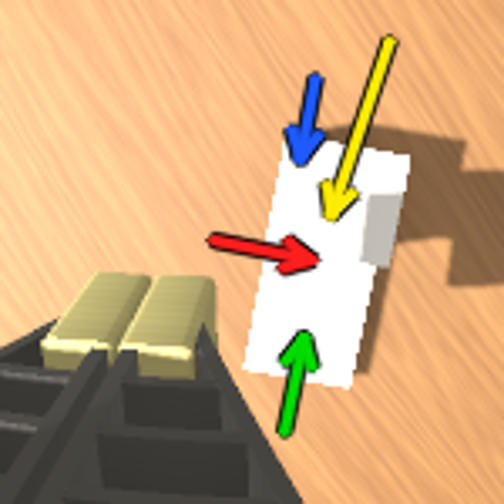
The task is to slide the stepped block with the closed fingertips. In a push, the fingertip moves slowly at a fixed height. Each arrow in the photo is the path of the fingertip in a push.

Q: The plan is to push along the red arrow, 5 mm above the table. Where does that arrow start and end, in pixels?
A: From (213, 240) to (312, 260)

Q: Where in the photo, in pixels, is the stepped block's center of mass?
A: (326, 233)

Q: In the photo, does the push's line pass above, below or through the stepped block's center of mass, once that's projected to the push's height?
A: Below it

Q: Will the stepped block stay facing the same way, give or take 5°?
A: No.
